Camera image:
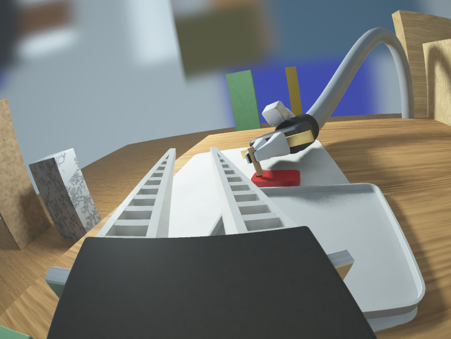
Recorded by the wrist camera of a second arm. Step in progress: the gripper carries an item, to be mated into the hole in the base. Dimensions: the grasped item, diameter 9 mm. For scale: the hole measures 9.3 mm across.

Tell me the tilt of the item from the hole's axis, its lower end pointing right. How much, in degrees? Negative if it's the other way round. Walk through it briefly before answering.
Lower end at (260, 174)
30 mm back along its center line: (252, 154)
If it were straight, that would be at (257, 153)
The difference has a component of 4.7 px left
At about 0.75 px/mm, that's 4.7 / 0.75 = 6.3 mm
Its tail end leans asin(6.3 / 30) = 12° that way, so its lower end points right
Answer: 12
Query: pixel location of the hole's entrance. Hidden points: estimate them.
(259, 176)
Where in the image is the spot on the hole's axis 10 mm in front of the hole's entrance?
(258, 169)
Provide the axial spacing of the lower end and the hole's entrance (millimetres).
3.6
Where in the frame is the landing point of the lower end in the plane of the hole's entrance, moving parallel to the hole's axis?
(260, 177)
